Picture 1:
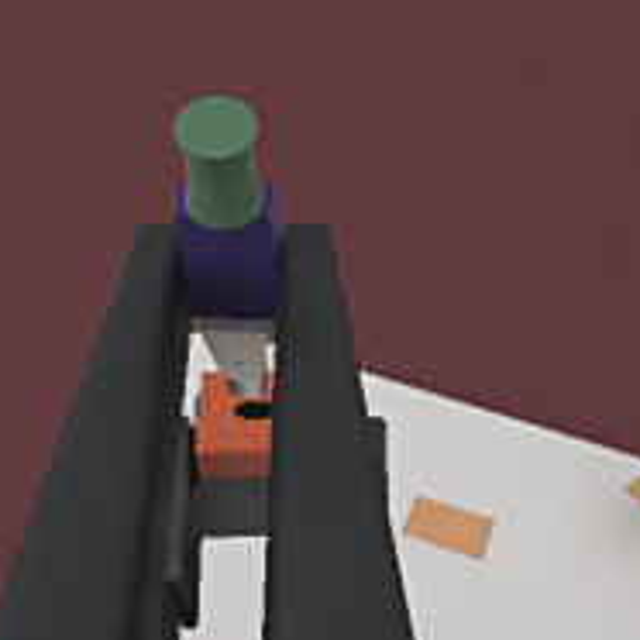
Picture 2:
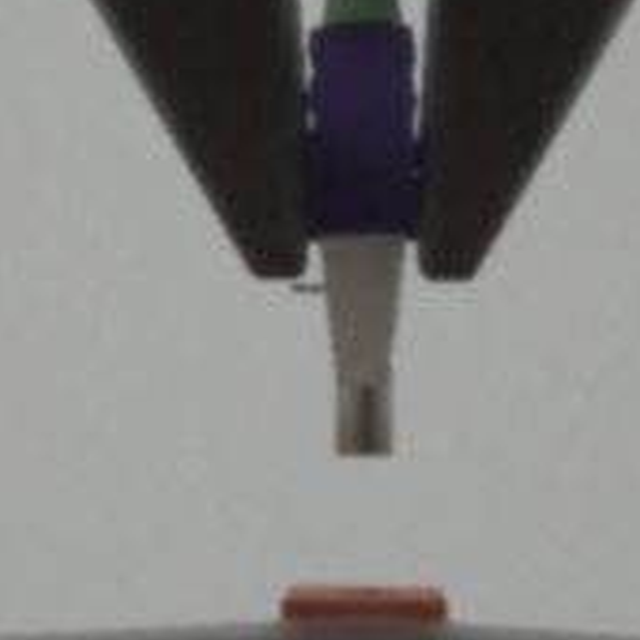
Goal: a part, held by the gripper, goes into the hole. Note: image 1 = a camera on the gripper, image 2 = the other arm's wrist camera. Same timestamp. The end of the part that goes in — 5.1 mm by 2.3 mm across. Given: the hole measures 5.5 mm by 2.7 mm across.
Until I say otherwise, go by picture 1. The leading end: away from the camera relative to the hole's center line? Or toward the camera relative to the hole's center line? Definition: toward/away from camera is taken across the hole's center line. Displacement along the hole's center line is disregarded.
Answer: Toward
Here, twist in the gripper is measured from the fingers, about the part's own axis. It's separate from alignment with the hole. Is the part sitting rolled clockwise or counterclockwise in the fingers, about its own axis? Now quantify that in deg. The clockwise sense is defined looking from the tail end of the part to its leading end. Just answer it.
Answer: 4° clockwise
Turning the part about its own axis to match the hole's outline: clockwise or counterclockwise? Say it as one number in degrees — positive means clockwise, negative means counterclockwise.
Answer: -4
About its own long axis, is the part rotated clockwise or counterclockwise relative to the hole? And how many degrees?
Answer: 4° clockwise
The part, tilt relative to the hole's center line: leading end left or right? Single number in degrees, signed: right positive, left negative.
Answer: 0
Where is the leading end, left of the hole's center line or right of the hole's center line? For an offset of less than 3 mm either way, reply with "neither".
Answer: neither
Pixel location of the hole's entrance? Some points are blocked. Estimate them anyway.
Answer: [255, 410]
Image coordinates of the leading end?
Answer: [248, 389]
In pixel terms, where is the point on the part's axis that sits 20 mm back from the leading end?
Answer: [236, 294]
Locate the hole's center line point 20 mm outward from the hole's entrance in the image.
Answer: [247, 325]
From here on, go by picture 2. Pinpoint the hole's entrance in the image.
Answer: [364, 592]
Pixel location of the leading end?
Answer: [364, 455]
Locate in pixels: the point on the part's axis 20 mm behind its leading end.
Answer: [363, 219]
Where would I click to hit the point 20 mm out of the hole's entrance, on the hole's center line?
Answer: [367, 361]
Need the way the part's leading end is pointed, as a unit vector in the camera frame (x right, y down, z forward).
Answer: [-0.01, 0.99, -0.15]
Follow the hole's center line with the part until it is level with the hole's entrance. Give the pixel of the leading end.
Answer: [362, 596]
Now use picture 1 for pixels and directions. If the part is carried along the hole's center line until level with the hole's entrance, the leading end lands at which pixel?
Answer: [253, 437]
